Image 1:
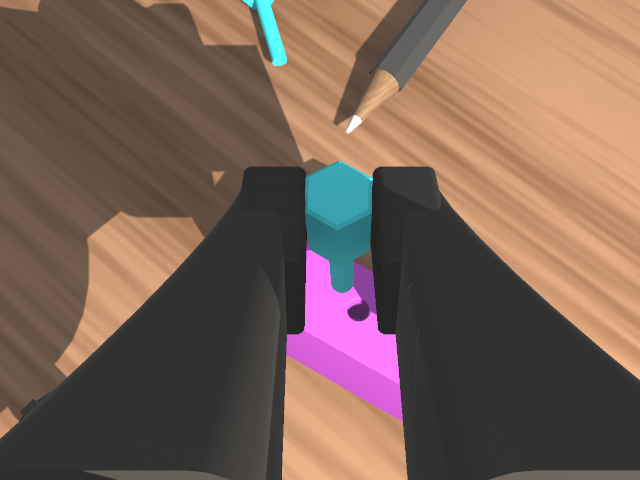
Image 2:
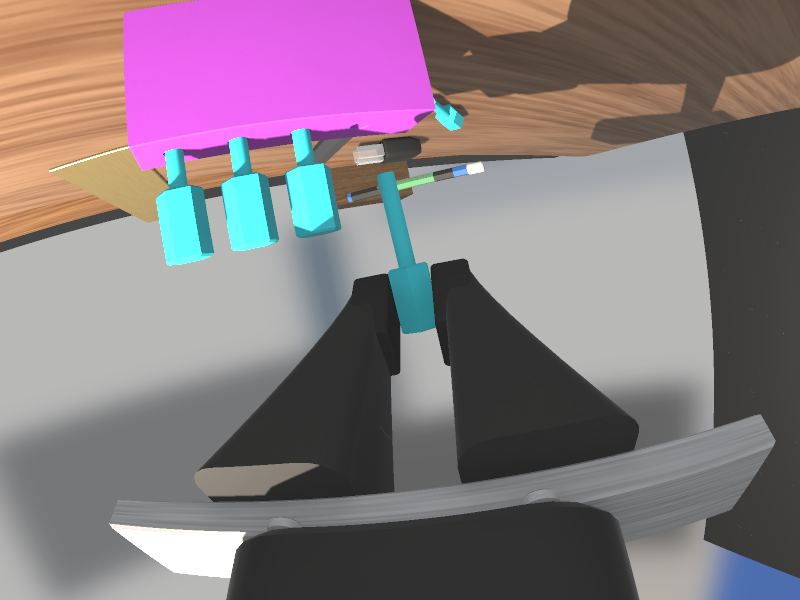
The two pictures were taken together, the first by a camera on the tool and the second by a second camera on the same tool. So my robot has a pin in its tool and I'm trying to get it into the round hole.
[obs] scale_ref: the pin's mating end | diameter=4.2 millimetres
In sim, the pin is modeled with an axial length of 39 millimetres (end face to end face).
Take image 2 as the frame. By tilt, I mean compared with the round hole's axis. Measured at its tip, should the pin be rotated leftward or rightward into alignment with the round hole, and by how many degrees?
Rightward, 2°
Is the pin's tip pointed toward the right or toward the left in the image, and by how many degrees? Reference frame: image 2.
Toward the left, 2°
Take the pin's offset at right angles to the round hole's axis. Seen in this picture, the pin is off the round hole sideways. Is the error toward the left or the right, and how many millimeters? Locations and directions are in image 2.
Toward the right, 3.7 mm
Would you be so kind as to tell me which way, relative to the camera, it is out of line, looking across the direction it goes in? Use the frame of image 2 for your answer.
Away from the camera
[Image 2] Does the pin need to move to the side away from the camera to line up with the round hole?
No
